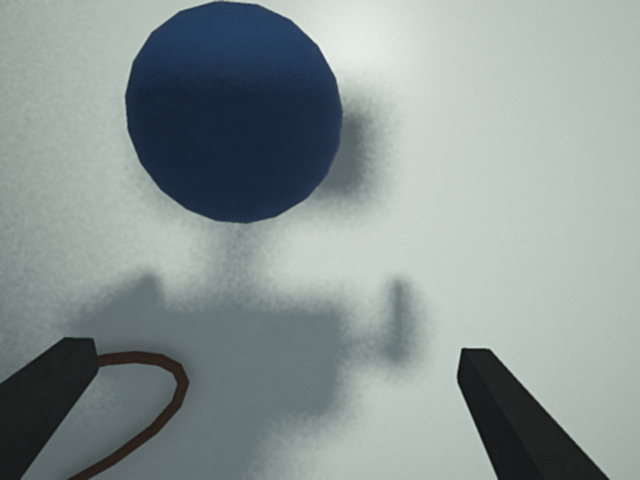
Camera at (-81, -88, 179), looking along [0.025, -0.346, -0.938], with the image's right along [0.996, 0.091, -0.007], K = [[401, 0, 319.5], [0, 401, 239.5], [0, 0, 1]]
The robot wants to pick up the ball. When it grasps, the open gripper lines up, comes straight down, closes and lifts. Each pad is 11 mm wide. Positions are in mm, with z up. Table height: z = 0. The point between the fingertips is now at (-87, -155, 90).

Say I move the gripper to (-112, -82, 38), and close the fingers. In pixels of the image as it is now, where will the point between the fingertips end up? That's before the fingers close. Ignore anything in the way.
(232, 64)

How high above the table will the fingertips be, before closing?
38 mm

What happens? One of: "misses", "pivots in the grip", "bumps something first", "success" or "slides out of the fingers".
success

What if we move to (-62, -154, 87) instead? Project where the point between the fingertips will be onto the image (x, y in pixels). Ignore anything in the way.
(370, 356)

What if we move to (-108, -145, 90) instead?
(199, 319)

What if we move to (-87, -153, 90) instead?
(278, 353)

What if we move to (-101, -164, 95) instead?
(221, 395)

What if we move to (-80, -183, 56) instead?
(301, 365)

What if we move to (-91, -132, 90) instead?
(267, 280)

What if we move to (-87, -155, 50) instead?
(289, 288)

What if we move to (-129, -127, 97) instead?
(96, 256)
